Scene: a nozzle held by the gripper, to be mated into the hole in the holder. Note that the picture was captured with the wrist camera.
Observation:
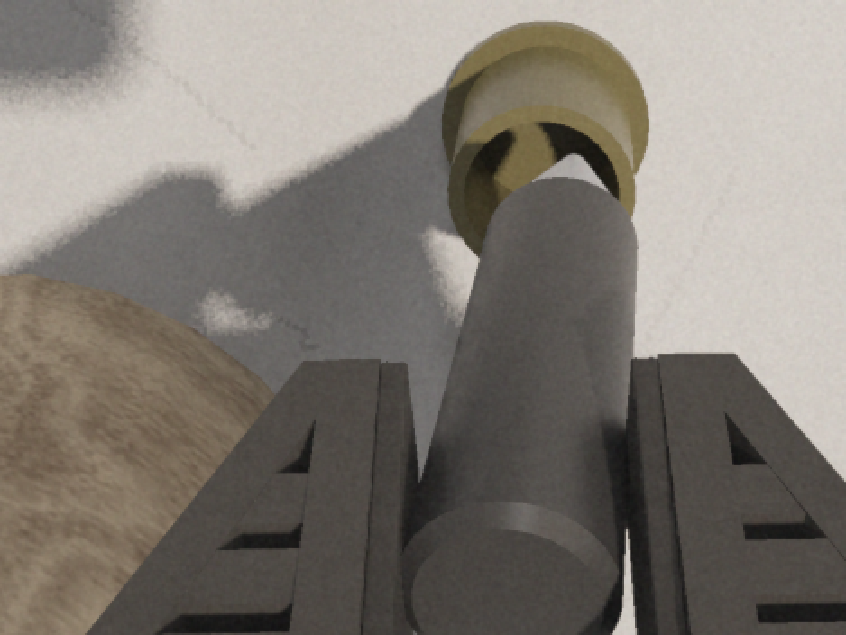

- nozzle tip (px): x=573, y=166
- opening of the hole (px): x=541, y=196
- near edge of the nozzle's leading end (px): x=574, y=154
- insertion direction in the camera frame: [0.04, -0.55, 0.83]
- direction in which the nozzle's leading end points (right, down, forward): [0.09, -0.55, 0.83]
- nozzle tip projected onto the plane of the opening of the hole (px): x=573, y=158
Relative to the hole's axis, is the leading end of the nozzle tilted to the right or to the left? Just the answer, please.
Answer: right
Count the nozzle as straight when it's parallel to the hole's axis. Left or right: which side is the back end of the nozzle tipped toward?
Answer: Left
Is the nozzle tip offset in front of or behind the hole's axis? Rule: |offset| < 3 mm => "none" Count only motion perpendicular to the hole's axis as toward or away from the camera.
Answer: in front
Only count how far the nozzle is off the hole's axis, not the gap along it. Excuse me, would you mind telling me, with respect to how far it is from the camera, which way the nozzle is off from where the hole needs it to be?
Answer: Too near the camera
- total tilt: 3 degrees
